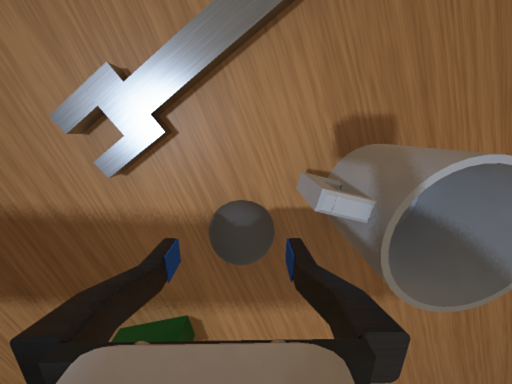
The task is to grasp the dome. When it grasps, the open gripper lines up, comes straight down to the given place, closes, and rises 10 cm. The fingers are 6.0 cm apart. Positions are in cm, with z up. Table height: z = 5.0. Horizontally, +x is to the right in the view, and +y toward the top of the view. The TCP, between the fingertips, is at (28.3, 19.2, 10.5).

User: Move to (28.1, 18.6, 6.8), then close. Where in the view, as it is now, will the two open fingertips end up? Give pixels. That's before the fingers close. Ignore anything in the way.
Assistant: (195, 229) and (275, 229)

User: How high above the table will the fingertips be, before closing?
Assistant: 1.8 cm

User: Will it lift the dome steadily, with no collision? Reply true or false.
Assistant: false

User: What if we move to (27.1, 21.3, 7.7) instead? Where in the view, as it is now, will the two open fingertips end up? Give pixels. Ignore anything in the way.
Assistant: (173, 199) and (262, 199)

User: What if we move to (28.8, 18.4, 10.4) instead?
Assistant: (192, 259) and (294, 259)
